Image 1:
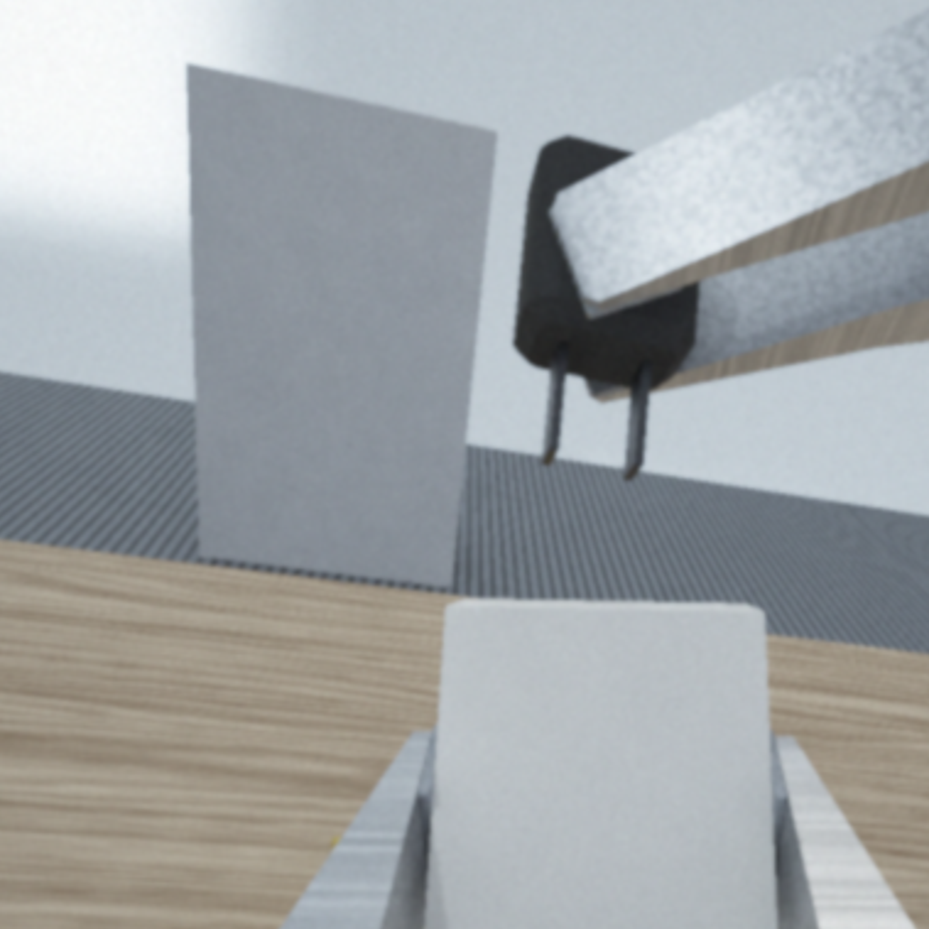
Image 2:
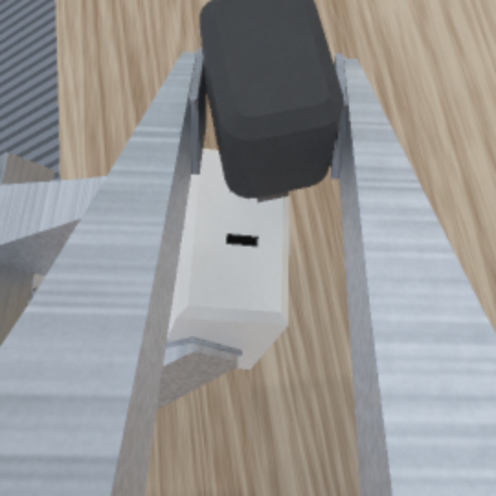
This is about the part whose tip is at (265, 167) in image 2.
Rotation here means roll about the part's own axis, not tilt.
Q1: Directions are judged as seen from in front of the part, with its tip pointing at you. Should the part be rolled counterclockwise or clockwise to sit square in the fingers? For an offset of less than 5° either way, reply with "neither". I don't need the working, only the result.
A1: Counterclockwise

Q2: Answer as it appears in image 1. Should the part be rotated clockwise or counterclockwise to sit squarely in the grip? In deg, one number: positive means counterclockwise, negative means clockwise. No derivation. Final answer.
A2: 14

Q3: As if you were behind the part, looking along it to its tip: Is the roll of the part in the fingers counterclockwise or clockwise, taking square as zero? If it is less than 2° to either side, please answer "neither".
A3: Counterclockwise
